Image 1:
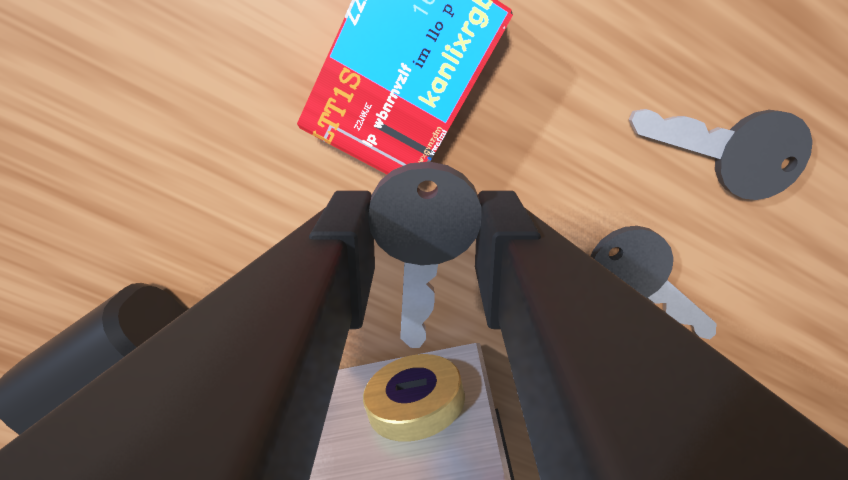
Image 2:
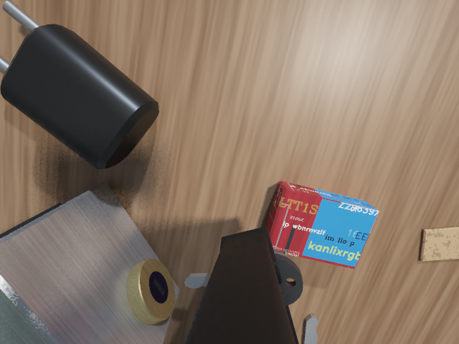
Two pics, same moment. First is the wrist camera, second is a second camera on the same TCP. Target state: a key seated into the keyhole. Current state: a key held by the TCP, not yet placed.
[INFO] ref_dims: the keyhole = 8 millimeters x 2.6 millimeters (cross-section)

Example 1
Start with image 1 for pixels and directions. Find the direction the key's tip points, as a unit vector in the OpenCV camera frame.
[-0.07, 0.82, 0.57]
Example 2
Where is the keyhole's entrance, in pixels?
(411, 384)
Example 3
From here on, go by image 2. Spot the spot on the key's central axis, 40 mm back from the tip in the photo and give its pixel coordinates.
(280, 280)
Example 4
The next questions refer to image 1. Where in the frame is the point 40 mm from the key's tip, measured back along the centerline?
(426, 202)
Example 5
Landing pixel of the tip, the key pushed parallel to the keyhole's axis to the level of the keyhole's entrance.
(424, 381)
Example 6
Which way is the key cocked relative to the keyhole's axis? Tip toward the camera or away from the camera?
away
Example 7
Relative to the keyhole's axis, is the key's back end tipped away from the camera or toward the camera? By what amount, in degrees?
toward, 14.7 degrees
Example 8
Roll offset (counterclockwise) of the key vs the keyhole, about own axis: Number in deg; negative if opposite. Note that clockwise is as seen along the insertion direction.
-1.5
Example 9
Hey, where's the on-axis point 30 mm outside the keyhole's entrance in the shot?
(381, 281)
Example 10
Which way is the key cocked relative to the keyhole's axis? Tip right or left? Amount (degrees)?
left, 13.3 degrees
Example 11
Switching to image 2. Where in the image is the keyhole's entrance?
(158, 286)
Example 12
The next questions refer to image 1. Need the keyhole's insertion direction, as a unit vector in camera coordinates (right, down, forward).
[0.21, 0.90, 0.39]
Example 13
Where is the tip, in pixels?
(415, 345)
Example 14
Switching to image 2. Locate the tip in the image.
(185, 282)
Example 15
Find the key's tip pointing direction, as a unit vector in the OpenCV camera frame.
[-0.95, 0.14, 0.27]
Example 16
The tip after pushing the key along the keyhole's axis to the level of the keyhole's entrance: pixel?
(163, 292)
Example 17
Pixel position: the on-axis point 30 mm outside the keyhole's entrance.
(220, 258)
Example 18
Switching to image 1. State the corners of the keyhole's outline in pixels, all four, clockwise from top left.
(395, 384), (426, 378), (426, 384), (395, 390)
